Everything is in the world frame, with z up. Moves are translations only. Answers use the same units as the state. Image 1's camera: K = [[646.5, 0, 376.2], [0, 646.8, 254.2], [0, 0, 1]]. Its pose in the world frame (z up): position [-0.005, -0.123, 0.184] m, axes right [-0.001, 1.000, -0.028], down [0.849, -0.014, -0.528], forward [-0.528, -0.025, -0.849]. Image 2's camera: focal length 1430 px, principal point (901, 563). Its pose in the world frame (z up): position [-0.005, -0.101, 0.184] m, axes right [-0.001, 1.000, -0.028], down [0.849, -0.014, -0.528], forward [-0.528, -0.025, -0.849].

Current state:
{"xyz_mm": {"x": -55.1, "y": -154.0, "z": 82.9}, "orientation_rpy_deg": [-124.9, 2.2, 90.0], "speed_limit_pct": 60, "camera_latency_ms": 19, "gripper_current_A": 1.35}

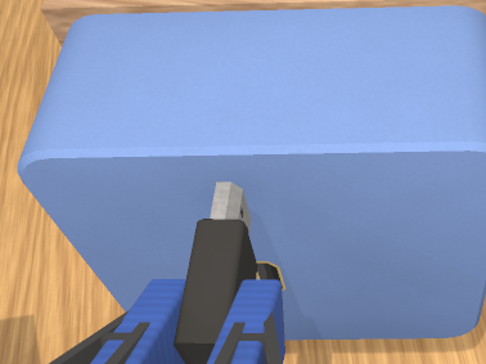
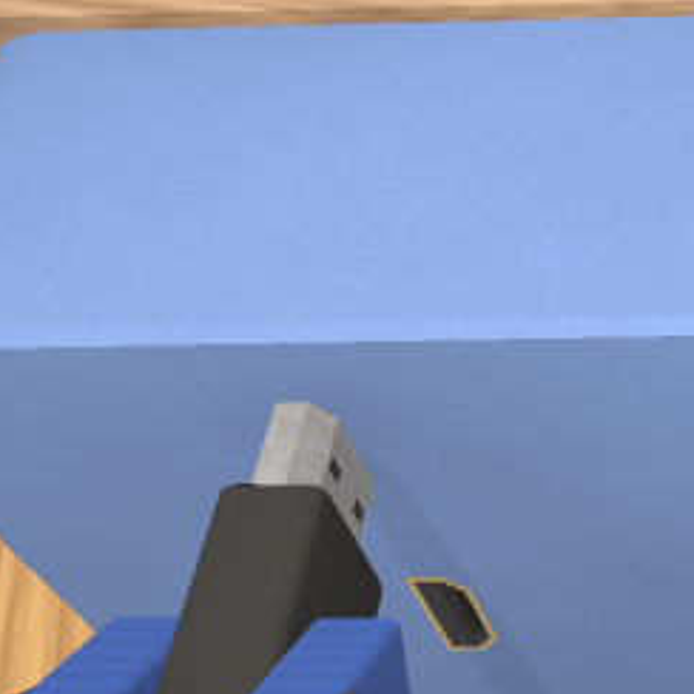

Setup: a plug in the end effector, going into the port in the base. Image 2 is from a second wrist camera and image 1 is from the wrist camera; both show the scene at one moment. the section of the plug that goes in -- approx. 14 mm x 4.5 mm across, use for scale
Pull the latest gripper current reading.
1.35 A
